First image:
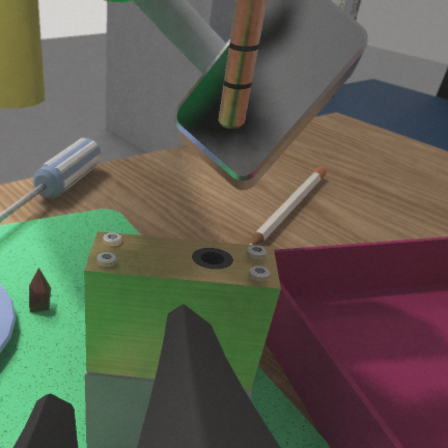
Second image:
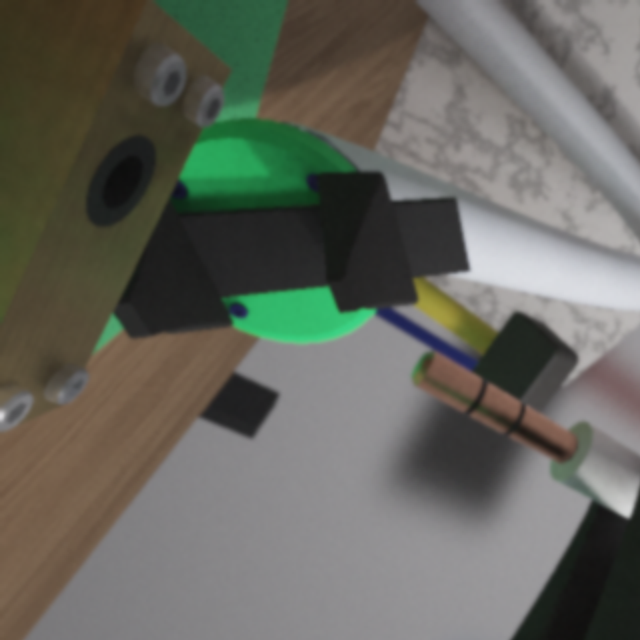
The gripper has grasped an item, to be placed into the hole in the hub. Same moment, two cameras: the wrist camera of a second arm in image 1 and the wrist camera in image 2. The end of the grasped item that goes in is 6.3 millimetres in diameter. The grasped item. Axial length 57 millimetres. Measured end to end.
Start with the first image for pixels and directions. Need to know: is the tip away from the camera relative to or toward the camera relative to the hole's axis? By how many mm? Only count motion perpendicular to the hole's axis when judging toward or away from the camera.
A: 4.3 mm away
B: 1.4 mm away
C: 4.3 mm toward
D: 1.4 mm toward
B
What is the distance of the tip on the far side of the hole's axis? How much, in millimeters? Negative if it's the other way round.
+1.4
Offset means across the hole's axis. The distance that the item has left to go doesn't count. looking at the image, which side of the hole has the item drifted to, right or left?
left
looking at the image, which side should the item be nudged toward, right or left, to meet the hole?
right
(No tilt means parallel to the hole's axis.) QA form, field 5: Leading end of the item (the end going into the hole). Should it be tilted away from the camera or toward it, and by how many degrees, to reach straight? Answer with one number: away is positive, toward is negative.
-4°
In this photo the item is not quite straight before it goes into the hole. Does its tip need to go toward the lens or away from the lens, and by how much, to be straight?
Toward the lens, 4°
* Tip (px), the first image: (230, 125)
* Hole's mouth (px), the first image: (212, 258)
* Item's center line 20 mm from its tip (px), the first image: (246, 28)
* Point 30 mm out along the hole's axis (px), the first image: (231, 152)
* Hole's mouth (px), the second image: (122, 182)
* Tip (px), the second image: (418, 365)
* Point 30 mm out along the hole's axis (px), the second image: (384, 334)
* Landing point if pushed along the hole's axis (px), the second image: (111, 189)
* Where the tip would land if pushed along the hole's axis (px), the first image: (208, 255)
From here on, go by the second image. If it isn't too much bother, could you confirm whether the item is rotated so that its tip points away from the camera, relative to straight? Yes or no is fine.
No
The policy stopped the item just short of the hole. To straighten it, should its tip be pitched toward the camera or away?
Its tip should be pitched away from the camera.
